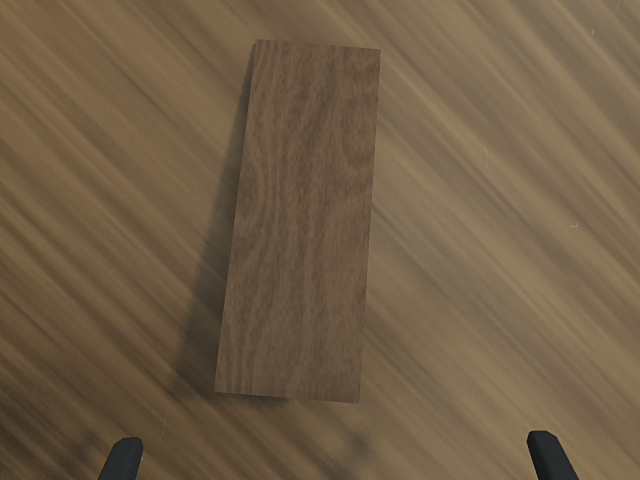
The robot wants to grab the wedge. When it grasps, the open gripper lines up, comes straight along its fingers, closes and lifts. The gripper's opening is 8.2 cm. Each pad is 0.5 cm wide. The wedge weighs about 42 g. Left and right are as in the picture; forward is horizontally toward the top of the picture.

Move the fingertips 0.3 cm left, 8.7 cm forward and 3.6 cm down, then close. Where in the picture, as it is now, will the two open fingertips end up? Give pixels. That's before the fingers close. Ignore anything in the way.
(160, 53) and (484, 44)

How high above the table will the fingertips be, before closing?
2.2 cm

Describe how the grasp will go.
The fingers miss it, and close on air.
